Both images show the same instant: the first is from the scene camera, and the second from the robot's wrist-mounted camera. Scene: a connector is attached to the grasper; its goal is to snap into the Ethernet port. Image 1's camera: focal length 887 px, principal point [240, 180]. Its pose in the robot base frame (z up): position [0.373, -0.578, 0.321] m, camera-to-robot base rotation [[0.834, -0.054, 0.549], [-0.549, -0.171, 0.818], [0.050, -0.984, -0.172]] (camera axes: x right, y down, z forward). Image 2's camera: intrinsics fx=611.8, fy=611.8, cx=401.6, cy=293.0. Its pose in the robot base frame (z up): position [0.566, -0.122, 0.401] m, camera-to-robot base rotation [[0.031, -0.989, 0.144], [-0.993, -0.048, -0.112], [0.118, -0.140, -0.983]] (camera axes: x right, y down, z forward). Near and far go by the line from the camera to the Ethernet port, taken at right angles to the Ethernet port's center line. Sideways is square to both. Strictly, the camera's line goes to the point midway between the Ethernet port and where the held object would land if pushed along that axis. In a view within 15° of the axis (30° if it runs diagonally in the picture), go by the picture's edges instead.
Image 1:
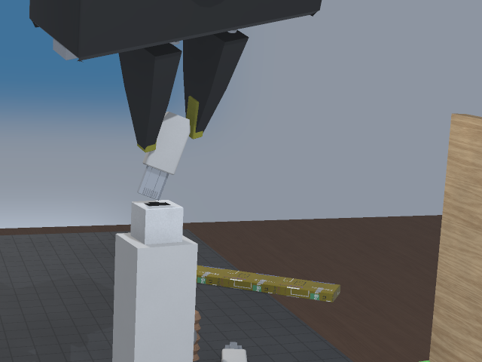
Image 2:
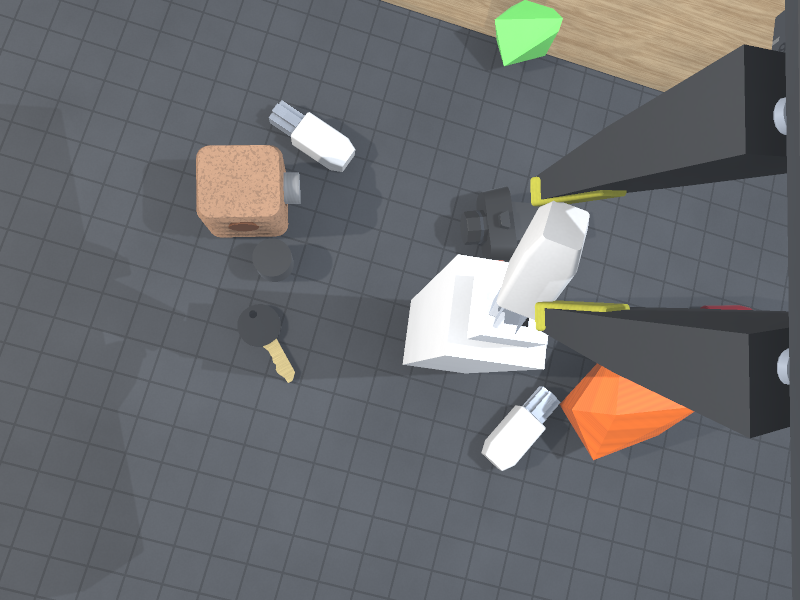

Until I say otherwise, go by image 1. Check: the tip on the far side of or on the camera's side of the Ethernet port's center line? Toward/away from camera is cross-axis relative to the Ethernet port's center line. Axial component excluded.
far side

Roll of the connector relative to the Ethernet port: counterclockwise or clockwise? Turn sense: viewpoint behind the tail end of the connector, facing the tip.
clockwise

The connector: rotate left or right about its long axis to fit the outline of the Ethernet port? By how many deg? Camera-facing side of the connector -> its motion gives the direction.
right, 15°

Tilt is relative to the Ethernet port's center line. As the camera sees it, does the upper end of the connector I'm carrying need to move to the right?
No

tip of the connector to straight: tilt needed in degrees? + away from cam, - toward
+9°

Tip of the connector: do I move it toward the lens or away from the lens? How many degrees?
Away from the lens, 9°

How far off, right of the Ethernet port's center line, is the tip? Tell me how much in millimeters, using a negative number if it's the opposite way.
-5.1

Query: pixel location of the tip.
[147, 196]

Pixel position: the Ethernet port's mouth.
[157, 204]

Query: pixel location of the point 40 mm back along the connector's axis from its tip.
[174, 124]

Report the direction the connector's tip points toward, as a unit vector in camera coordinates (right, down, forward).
[-0.35, 0.94, -0.02]

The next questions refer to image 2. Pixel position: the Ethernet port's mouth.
[518, 304]

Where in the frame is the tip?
[508, 314]

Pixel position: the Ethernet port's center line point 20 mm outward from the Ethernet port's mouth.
[541, 295]

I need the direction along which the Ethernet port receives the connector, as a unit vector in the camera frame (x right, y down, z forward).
[-0.12, 0.14, 0.98]

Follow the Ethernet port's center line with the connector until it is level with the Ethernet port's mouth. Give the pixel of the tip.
[504, 316]

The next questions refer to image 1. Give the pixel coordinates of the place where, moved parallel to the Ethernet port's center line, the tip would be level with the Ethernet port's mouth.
[147, 203]

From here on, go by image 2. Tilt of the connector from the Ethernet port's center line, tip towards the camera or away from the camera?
towards

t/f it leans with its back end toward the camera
false
